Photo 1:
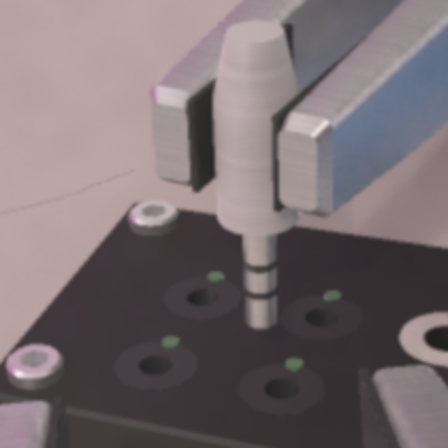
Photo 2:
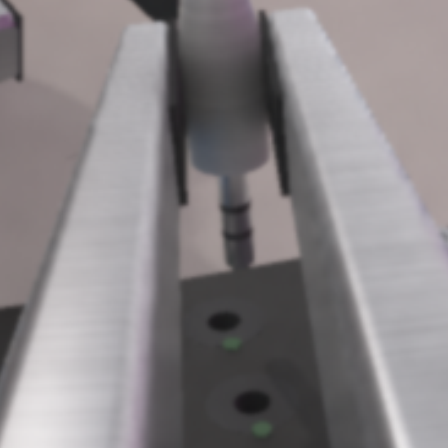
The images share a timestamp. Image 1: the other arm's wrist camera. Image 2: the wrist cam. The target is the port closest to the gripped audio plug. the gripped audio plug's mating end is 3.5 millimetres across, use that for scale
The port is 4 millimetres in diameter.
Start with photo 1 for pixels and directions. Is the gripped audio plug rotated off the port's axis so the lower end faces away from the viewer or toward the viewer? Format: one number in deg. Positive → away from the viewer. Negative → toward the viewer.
0
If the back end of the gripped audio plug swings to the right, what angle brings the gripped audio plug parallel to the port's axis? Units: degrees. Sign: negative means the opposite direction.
0
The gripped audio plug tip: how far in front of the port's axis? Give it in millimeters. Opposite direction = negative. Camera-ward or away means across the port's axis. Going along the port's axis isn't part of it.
-1
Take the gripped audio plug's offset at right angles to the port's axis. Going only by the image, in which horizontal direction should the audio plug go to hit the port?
Rightward
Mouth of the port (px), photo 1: (281, 389)
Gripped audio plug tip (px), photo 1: (261, 323)
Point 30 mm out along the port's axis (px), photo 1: (277, 154)
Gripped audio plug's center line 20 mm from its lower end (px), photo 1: (257, 165)
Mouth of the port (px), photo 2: (224, 321)
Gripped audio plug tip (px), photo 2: (240, 263)
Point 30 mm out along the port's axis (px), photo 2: (201, 92)
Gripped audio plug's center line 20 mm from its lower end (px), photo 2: (225, 107)
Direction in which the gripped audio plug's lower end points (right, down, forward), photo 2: [0.10, 0.95, 0.31]
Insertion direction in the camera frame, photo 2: [0.10, 0.95, 0.31]
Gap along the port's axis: 8 mm
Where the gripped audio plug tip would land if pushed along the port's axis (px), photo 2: (245, 320)
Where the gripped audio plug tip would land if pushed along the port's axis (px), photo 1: (263, 382)
